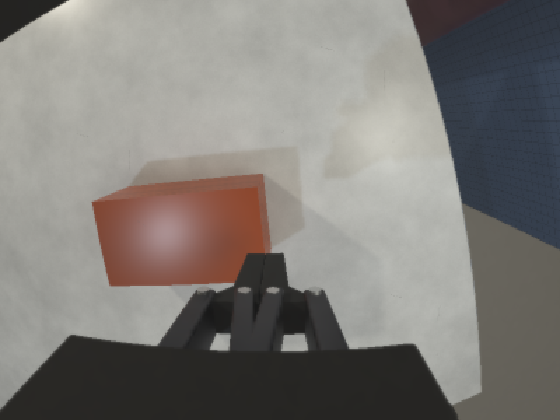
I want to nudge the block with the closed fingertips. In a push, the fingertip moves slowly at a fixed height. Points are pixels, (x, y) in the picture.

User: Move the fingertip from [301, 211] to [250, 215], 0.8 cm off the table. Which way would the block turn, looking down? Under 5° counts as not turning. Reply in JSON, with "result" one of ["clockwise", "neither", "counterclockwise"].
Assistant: {"result": "neither"}
